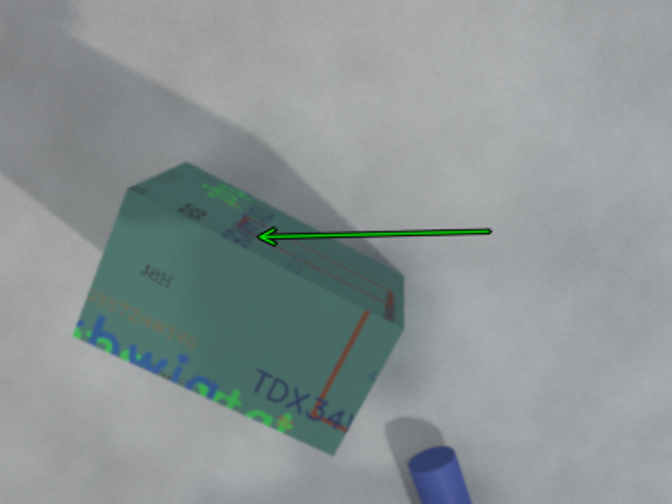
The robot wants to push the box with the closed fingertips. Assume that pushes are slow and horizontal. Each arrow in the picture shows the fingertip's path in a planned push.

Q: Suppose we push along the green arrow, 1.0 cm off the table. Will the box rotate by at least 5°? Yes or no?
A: Yes

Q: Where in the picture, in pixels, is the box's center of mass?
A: (256, 302)

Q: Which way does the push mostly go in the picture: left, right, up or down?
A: left
